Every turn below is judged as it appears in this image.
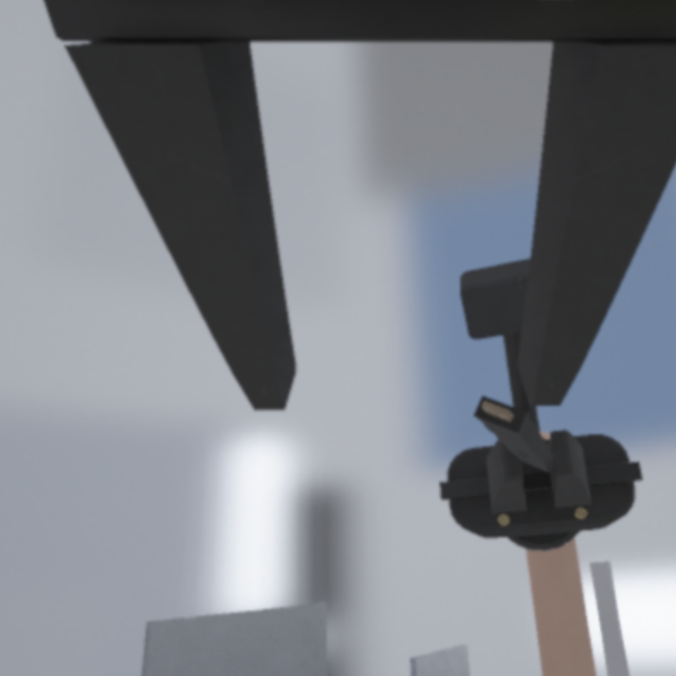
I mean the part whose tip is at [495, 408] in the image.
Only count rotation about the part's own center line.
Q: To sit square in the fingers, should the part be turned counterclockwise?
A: Yes
